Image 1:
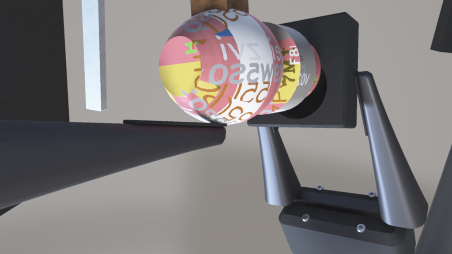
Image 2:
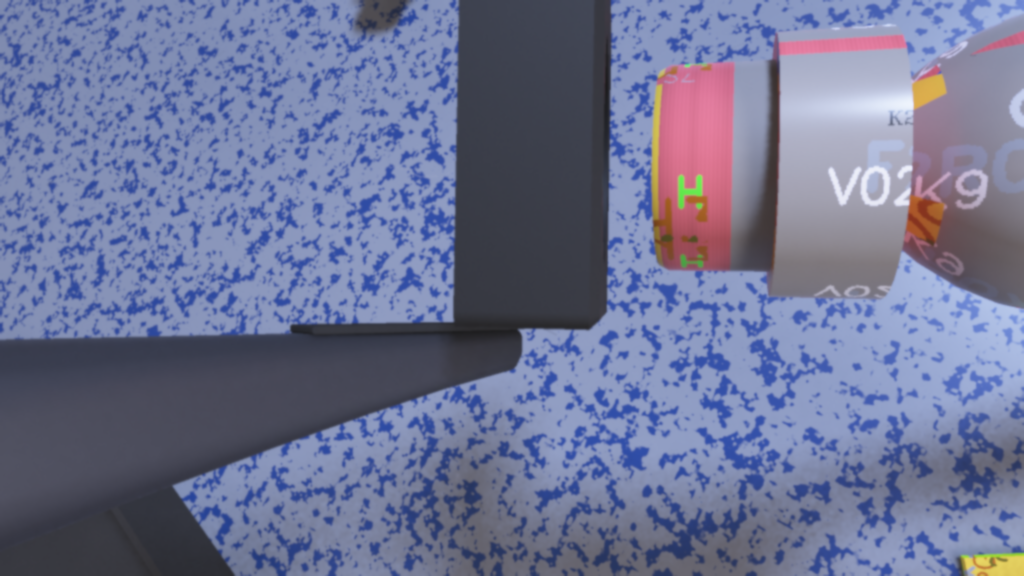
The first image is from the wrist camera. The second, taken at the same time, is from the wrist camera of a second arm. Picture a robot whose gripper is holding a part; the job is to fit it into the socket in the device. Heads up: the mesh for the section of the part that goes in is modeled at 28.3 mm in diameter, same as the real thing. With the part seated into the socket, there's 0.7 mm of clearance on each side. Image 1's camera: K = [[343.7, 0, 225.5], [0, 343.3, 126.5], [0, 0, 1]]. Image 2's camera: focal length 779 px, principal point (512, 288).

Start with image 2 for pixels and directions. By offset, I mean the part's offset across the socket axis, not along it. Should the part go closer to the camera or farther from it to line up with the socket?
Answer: Closer
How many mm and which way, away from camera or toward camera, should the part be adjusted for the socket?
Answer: 6.7 mm toward the camera.
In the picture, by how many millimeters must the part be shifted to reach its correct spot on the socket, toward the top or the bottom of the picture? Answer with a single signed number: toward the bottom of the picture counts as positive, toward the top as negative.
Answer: -2.4 mm
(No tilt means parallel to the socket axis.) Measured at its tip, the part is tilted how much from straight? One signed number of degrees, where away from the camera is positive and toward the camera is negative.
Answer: +7.7°
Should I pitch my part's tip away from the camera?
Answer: No.
